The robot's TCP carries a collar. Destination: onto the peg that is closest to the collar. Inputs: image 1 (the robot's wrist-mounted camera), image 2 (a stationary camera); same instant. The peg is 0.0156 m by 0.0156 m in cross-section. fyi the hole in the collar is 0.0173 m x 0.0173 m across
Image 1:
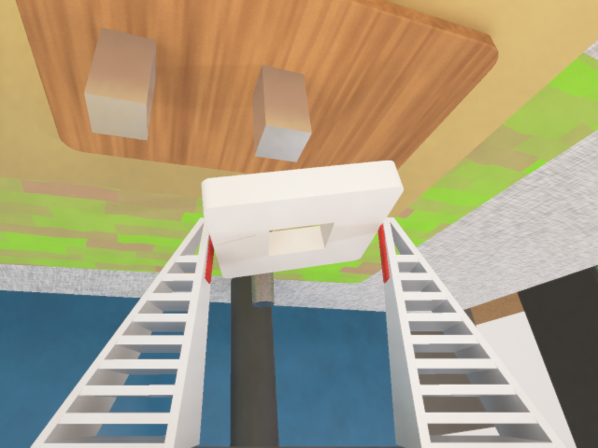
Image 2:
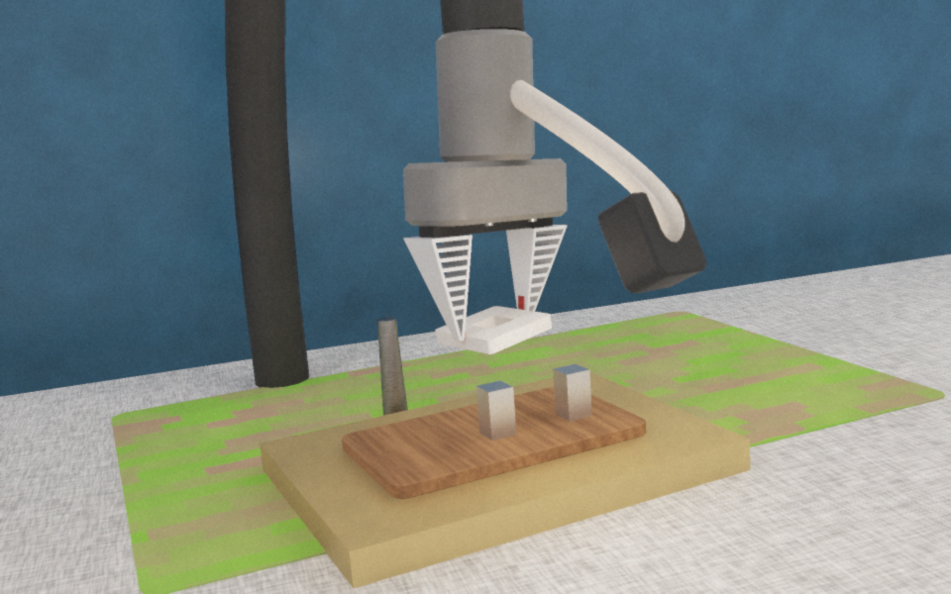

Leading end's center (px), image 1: [294, 215]
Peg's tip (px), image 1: [282, 144]
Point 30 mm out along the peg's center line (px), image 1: [289, 222]
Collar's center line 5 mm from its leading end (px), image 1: [297, 231]
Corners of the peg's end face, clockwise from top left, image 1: [265, 125], [311, 133], [296, 162], [254, 156]
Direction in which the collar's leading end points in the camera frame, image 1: [-0.18, -0.89, 0.43]
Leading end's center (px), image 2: [494, 335]
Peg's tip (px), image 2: [494, 386]
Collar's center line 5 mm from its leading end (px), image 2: [493, 327]
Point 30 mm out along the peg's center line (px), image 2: [490, 334]
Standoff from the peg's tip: 31 mm
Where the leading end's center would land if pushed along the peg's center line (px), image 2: [498, 388]
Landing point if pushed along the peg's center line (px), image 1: [286, 135]
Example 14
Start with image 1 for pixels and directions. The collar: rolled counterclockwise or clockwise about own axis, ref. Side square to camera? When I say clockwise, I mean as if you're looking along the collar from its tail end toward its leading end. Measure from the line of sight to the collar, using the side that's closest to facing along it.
Clockwise
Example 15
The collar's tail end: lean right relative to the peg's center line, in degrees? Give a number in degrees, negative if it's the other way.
5
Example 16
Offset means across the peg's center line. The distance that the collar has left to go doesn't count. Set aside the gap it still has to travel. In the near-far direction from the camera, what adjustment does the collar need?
Move it farther from the camera.
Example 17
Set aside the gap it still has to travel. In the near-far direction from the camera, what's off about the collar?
It's too near the camera.
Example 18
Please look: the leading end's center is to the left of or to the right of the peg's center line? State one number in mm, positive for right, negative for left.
2
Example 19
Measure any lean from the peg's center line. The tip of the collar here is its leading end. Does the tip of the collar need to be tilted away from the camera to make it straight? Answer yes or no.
yes
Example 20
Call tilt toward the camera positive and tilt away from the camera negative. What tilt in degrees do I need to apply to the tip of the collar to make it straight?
-2°
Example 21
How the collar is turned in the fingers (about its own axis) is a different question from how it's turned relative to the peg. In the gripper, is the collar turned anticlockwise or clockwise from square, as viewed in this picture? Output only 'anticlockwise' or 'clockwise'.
clockwise
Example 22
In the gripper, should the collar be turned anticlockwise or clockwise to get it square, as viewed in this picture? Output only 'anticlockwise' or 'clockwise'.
anticlockwise
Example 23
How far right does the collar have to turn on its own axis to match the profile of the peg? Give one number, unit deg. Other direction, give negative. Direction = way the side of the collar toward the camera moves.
15
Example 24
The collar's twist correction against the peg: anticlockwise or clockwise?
The twist correction is clockwise.
